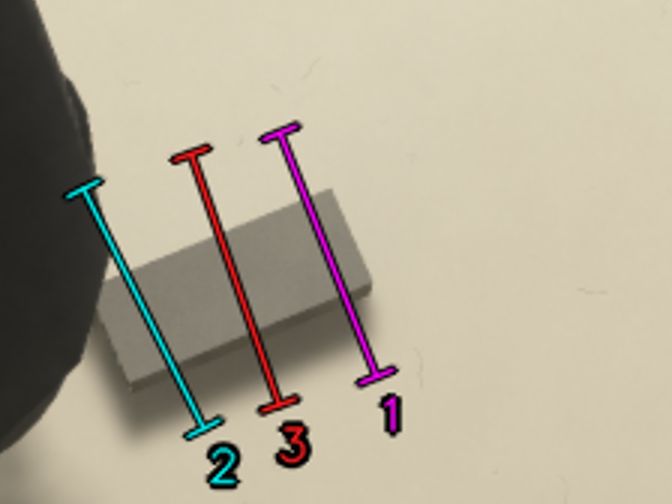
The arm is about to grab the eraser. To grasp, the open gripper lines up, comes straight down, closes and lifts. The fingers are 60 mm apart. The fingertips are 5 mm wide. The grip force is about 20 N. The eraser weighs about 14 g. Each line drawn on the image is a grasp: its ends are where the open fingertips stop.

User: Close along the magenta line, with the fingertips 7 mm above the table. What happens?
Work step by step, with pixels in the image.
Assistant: Open fingertips: (279, 133) and (376, 376)
Way in: clear.
The fingers overlap it by 6 mm from their tips.
Width at the pads: 22 mm
Once gripped, the pads press on it head-on.
Weight: about 14 g
Center of mass: (230, 291), 23 mm horizontally from the middle of where it's gripped
The pads can hold that.
Answer: It's held firmly, and lifts cleanly.
